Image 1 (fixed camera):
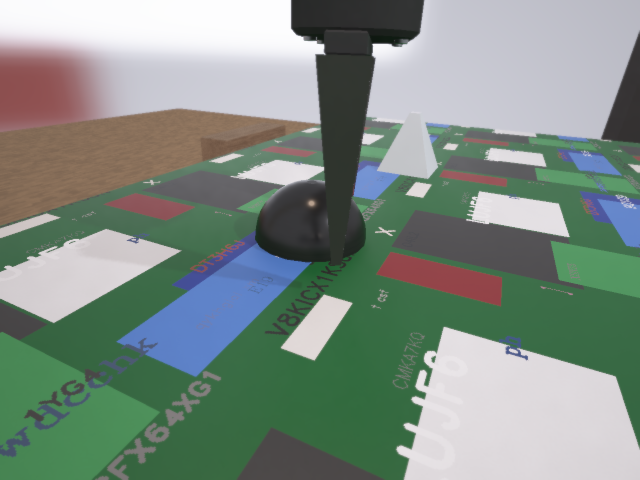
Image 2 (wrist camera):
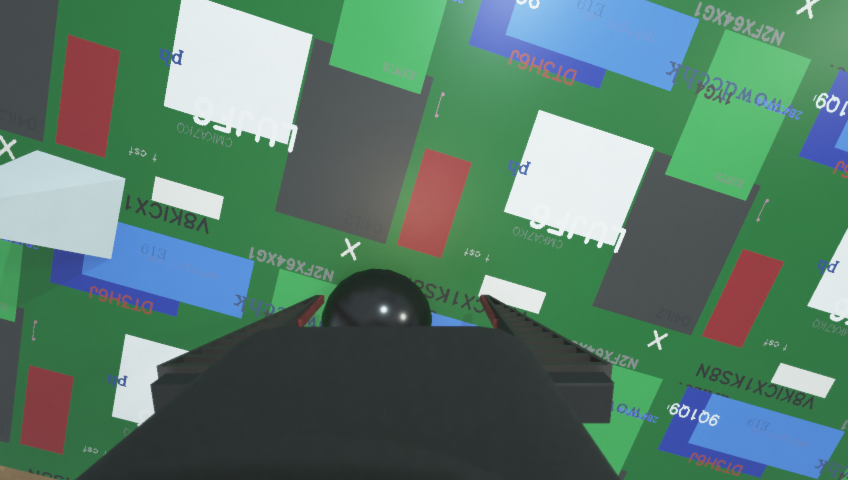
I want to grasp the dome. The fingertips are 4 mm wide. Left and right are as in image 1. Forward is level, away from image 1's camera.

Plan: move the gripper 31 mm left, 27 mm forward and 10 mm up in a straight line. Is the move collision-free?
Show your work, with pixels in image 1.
Path of the gripper's tip: (344, 222) to (287, 184)
Height above the table: 16 mm to 27 mm
Nothing is in the way.
Answer: Yes.
